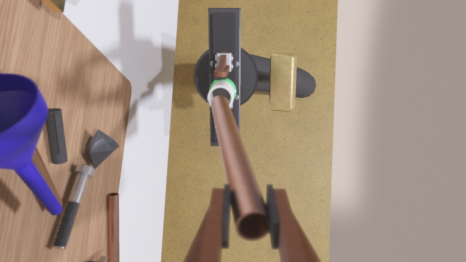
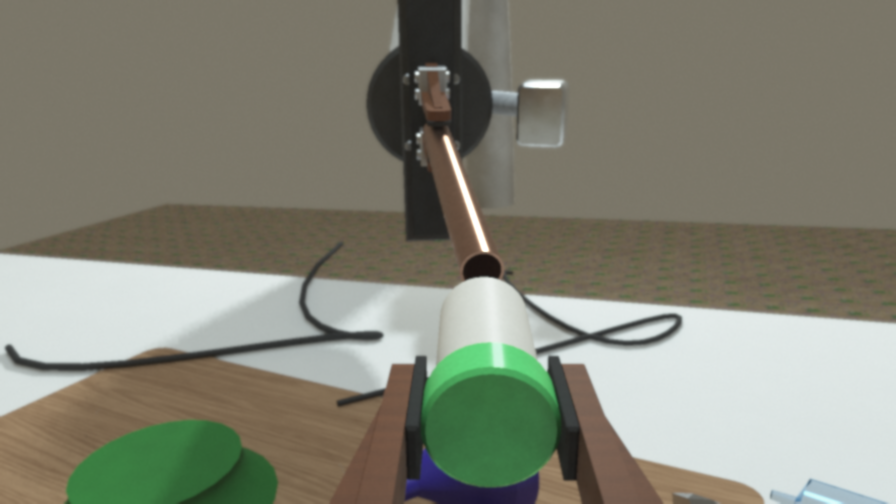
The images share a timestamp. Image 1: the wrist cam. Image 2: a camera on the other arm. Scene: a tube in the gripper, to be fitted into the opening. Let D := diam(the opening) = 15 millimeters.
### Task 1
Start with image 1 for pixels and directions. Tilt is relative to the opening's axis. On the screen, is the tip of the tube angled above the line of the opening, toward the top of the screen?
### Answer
Yes

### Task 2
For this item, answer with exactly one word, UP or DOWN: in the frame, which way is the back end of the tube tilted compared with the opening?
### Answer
DOWN

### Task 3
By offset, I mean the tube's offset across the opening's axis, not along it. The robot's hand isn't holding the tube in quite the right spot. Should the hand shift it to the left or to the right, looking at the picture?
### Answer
It should shift it to the left.
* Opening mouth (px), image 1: (220,98)
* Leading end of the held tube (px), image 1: (219,104)
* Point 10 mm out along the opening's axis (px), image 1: (219,100)
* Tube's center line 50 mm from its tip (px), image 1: (228,135)
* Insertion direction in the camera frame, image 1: [0.01, -0.25, 0.97]
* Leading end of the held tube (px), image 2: (482,271)
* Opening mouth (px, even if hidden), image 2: (483,317)
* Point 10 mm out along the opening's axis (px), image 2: (482,298)
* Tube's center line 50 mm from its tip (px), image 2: (456,194)
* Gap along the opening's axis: 0.0247 m
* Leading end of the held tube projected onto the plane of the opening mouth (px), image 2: (485,313)
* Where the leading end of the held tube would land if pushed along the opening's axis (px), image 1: (221,97)
